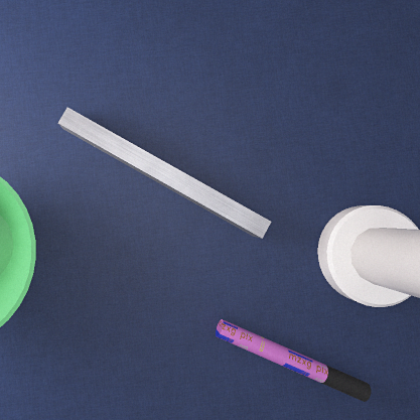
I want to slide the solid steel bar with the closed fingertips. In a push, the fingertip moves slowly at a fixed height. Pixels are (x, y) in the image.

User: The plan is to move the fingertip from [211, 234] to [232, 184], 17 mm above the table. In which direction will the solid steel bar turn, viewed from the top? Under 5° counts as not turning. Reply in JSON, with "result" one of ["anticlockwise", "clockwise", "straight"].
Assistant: {"result": "anticlockwise"}

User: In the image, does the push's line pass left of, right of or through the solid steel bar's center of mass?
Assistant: Right of it

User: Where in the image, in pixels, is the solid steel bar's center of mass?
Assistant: [162, 173]

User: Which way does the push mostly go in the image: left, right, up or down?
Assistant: up
